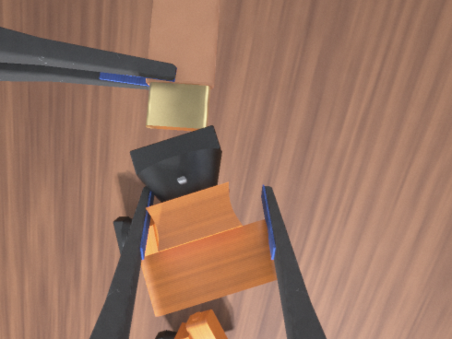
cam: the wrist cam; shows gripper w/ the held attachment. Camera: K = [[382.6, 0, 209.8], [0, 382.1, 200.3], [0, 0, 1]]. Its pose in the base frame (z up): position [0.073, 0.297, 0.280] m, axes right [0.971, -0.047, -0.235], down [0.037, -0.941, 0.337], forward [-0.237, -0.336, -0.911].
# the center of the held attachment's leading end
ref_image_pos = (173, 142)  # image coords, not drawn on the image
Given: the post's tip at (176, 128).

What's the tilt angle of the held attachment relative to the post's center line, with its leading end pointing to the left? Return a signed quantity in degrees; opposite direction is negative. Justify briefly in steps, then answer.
Leading end at (173, 142)
50 mm back along its center line: (213, 272)
If it were straight, that would be at (162, 278)
The difference has a component of 49.9 px to the right
At about 2.81 px/mm, that's 49.9 / 2.81 = 17.8 mm
Its back end leans asin(17.8 / 50) = 21° that way, so its leading end points to the left
Final answer: 21
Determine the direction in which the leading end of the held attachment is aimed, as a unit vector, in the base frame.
[-0.35, 0.86, -0.37]
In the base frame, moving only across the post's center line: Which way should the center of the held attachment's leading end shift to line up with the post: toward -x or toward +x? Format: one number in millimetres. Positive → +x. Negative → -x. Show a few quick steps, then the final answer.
Move to the right ≈ 0.8 mm, along [0.94, -0.16, -0.30]
Move away from the viewer ≈ 6.5 mm, along [-0.34, -0.43, -0.83]
x: 0.8 × 0.94 + 6.5 × -0.34 = -1.5 mm
Final answer: -1.5
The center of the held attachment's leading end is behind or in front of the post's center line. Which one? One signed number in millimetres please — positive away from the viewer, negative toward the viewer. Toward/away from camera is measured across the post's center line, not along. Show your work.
Leading end at (173, 142), post at (176, 128)
Gap along the axis ≈ 7.2 mm
Pushed straight on, it lands at (174, 123)
Its miss has a component of 5.2 px toward the viewer
Scale that way ≈ 0.8 px/mm
Offset = 5.2 / 0.8 = 6.5 mm
Final answer: -6.5
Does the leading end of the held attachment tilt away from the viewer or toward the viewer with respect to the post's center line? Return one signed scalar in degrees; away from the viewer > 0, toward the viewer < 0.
3
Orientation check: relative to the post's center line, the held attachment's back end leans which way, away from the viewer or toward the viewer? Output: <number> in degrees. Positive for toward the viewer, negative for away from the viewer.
3
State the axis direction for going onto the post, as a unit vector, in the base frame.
[0.00, 0.89, -0.46]
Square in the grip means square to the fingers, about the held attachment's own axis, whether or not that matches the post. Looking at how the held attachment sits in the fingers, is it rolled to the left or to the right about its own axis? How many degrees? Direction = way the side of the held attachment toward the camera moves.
4° left
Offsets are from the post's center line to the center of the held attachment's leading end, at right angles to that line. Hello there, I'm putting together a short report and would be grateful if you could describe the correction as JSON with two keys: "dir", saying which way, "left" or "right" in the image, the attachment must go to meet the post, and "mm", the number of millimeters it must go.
{"dir": "right", "mm": 0.8}
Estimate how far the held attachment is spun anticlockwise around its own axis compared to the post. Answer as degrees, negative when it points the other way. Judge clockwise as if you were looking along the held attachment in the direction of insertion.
4
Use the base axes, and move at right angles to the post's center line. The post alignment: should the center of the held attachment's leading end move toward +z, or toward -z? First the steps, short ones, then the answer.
Move to the right ≈ 0.8 mm, along [0.94, -0.16, -0.30]
Move away from the viewer ≈ 6.5 mm, along [-0.34, -0.43, -0.83]
z: 0.8 × -0.3 + 6.5 × -0.83 = -5.6 mm
Final answer: -z
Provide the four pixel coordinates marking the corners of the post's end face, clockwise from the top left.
(145, 125), (206, 129), (206, 132), (147, 128)
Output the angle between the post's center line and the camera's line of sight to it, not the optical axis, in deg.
73
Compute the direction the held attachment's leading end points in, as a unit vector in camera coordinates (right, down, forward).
[-0.30, -0.95, 0.13]
